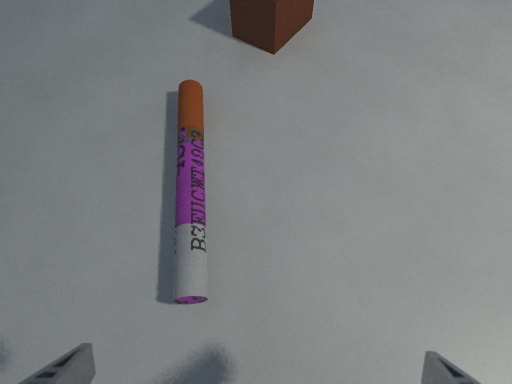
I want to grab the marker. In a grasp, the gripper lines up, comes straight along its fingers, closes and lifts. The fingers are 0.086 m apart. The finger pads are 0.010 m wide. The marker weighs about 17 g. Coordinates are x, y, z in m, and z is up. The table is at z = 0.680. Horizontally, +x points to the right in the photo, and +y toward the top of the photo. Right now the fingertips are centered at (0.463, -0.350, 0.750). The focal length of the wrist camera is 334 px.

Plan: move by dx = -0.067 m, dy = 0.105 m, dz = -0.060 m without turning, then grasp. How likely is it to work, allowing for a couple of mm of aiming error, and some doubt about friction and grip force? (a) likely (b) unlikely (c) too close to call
a

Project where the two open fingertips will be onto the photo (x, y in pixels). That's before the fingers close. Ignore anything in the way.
(68, 164) and (215, 165)

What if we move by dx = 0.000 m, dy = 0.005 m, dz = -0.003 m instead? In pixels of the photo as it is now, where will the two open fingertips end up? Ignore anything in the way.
(103, 338) and (413, 345)

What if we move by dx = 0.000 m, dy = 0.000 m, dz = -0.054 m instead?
(152, 368) and (366, 373)

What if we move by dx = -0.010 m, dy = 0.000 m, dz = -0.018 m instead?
(87, 362) and (366, 369)

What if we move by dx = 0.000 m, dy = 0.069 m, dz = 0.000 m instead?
(139, 148) and (374, 150)

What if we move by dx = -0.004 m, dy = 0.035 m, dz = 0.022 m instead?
(72, 202) and (408, 206)

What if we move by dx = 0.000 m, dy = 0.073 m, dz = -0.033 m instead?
(163, 187) and (352, 189)
